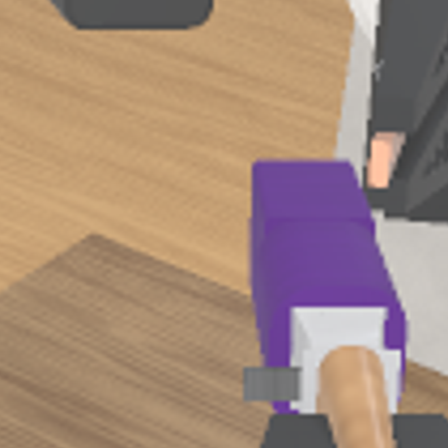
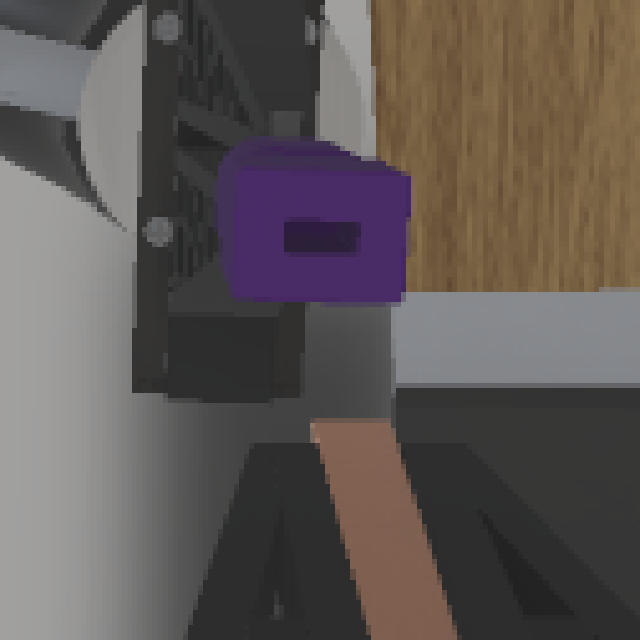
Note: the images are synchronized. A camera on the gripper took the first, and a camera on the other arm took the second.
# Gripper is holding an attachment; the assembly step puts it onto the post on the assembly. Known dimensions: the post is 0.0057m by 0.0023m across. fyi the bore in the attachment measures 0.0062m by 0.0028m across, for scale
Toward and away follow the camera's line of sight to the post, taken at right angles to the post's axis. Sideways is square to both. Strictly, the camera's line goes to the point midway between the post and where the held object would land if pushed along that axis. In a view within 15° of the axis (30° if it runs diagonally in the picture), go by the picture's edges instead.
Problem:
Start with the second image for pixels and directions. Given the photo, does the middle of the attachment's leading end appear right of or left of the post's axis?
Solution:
right
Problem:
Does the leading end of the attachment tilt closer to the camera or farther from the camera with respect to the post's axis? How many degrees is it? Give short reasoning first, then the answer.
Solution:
Leading end at (321,237)
50 mm back along its center line: (278,191)
If it were straight, that would be at (274,80)
The difference has a component of 103.0 px farther from the camera
At about 9.17 px/mm, that's 103.0 / 9.17 = 11.2 mm
Its back end leans asin(11.2 / 50) = 13° that way, so its leading end points closer to the camera
So: 13° closer
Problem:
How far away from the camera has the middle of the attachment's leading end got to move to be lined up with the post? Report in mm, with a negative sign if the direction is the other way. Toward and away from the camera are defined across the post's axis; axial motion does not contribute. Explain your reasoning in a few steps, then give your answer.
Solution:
The second image: leading end at (321,237), post at (350,436)
The first image: leading end at (299,222), post at (379,164)
Let g be the gap along the axis, d the offset away from the second image's camera, and s the offset to the right in the second image
s ≈ 2.0 mm
In the second image it looks 16.4 mm out along the axis: 0.43 g - 0.9 d + 0.01 s = 16.4
In the first image it looks -5.7 mm across the axis (right is positive): 1.0 d - 0.02 s = -5.7
Solving: g = 26.2 mm, d = -5.7 mm
So: 5.7
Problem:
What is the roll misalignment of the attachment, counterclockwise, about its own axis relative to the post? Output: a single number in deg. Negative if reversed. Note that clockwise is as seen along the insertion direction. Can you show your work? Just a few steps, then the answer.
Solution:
Across its leading end, its midline runs from (317,303) to (325,170)
Matched to the post, that would run from (319,303) to (323,170)
So it's rolled about 2° counterclockwise
So: 2
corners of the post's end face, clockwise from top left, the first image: (371,140), (391,142), (386,187), (367,185)
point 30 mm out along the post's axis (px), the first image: (350,236)
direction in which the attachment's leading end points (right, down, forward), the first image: [0.01, -0.44, 0.90]
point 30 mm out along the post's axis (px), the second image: (311,289)
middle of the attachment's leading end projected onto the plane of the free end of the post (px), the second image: (357,358)
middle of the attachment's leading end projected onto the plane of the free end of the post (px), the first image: (330,161)
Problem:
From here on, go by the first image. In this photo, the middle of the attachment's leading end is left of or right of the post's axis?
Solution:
left
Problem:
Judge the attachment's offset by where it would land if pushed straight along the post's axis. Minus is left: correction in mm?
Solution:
5.6 mm
